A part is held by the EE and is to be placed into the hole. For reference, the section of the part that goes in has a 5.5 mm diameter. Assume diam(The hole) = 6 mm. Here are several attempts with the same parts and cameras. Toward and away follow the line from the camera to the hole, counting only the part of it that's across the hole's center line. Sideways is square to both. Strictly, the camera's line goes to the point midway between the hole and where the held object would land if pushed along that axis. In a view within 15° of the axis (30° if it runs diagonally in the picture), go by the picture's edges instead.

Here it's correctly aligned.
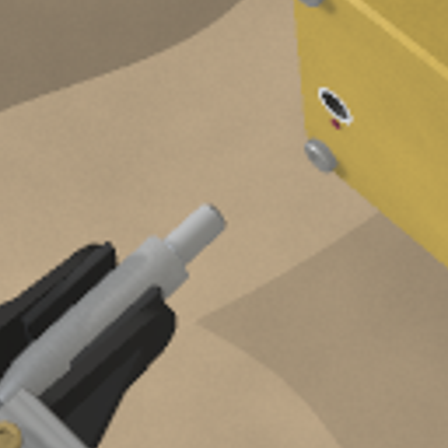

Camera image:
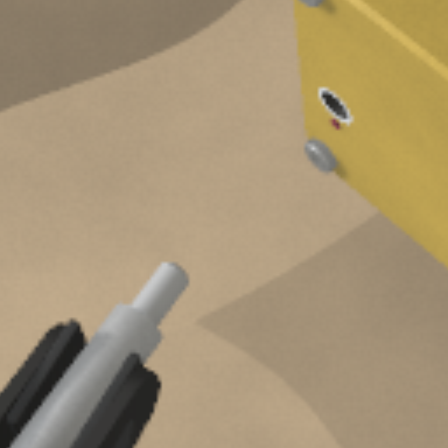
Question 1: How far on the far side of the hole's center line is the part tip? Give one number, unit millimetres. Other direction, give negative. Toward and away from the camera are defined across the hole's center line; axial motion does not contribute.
-1
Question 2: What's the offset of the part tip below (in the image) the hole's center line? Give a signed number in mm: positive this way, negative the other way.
2
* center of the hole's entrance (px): (335, 105)

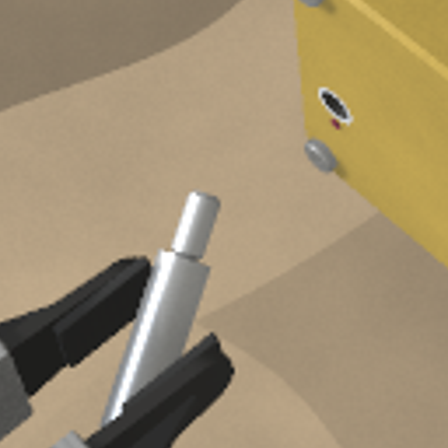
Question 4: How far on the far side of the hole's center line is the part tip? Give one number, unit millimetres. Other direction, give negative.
1
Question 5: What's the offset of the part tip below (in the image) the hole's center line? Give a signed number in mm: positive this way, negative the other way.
-4
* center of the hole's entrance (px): (335, 105)

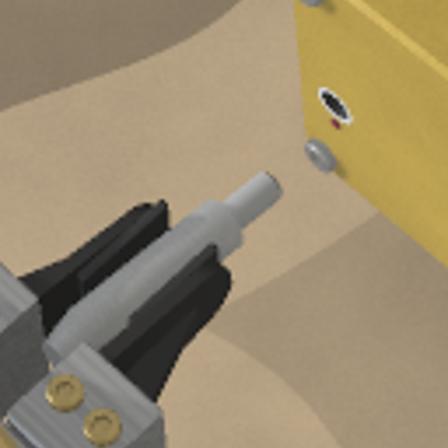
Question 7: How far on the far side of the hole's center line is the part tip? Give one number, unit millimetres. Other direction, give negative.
-5
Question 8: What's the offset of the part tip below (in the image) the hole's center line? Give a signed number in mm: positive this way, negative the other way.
2
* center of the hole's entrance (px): (335, 105)

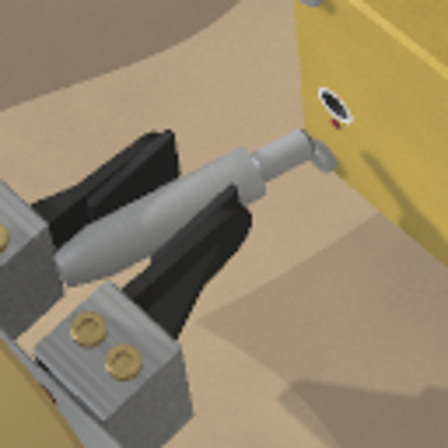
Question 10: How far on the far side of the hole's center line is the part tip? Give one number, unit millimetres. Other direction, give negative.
4
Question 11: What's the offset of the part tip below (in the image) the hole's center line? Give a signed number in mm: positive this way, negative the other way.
2
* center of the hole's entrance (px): (335, 105)

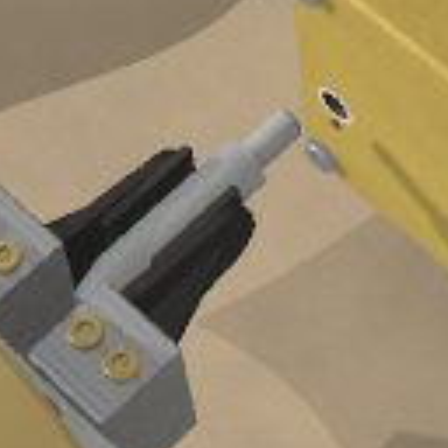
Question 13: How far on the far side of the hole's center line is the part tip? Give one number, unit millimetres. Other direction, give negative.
-3
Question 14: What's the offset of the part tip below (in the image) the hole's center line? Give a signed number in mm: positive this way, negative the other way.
-3
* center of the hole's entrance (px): (335, 105)

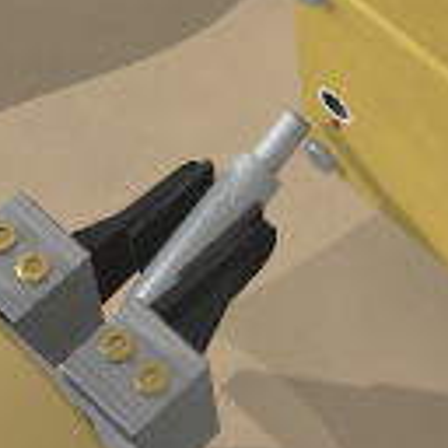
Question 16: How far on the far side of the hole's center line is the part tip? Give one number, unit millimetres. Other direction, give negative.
10
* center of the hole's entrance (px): (335, 105)
